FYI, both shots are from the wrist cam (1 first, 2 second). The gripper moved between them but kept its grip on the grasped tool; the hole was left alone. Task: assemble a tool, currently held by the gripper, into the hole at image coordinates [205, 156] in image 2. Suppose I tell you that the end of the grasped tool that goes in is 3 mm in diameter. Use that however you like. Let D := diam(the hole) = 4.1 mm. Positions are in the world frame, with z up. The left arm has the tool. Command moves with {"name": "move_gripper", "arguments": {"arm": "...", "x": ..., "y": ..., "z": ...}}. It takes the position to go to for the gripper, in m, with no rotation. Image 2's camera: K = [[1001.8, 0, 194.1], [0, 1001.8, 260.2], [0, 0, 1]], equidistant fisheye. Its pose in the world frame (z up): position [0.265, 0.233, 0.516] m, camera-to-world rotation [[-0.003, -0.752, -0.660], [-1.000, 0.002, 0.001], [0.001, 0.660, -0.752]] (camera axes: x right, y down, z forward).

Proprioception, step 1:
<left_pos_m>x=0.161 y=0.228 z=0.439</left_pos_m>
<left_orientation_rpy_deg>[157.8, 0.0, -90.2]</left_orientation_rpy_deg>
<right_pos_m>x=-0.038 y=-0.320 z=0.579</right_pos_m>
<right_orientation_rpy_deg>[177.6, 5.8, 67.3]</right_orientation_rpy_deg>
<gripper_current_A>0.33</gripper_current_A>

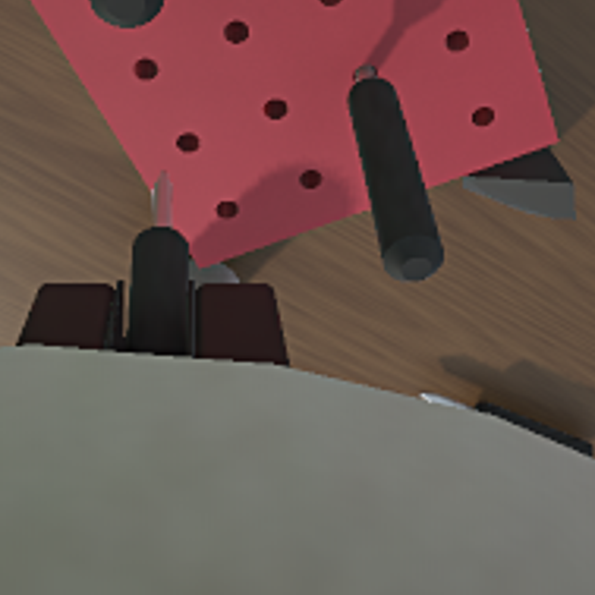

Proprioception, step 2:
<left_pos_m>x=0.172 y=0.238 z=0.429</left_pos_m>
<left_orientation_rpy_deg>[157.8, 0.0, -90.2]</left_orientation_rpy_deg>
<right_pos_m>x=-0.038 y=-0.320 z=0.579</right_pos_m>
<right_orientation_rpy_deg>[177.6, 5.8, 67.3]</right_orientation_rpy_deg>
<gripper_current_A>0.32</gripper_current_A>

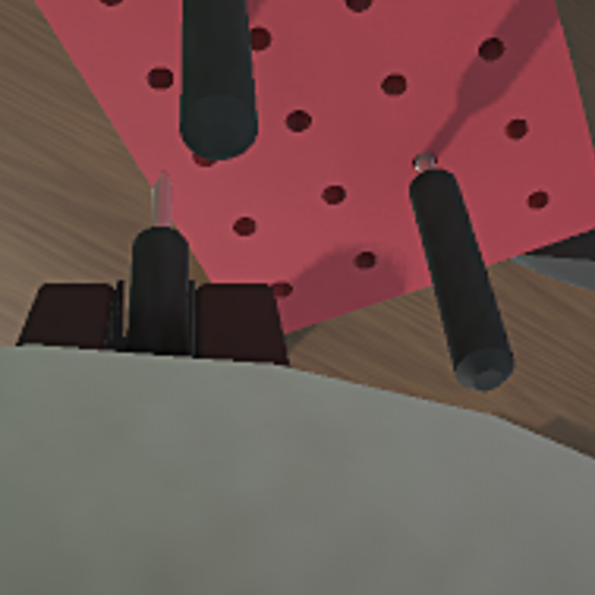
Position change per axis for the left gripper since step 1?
x=0.011 y=0.010 z=-0.010
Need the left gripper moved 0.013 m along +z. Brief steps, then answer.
Now at x=0.172 y=0.238 z=0.429
Move by x=0.000 y=0.000 z=0.013
x: 0.172 + 0.000 = 0.172
y: 0.238 + 0.000 = 0.238
z: 0.429 + 0.013 = 0.442
Answer: {"name": "move_gripper", "arguments": {"arm": "left", "x": 0.172, "y": 0.238, "z": 0.442}}
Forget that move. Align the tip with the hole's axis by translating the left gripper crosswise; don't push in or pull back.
{"name": "move_gripper", "arguments": {"arm": "left", "x": 0.173, "y": 0.231, "z": 0.429}}
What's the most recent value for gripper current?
0.32 A
